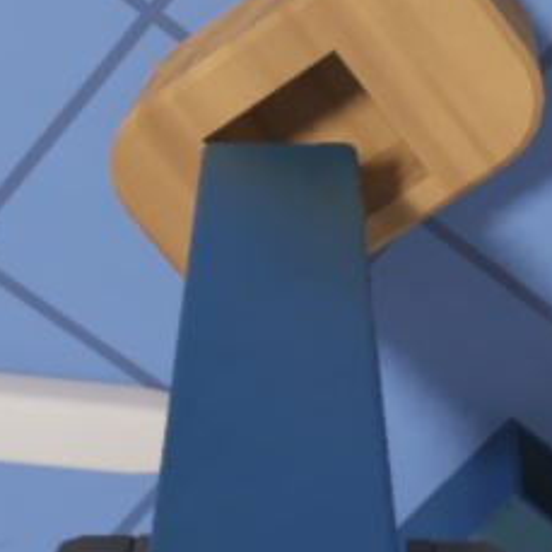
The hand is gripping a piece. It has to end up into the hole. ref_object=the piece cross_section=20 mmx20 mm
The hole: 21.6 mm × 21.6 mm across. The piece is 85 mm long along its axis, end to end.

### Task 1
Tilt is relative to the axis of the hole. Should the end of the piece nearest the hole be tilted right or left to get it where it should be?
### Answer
right
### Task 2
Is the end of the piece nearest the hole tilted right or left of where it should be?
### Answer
left
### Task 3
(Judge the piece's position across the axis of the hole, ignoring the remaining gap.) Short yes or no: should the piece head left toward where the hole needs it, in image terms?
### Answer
No
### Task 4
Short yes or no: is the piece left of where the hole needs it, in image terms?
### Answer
Yes
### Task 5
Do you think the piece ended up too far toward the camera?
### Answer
No
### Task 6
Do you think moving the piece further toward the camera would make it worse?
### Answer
No
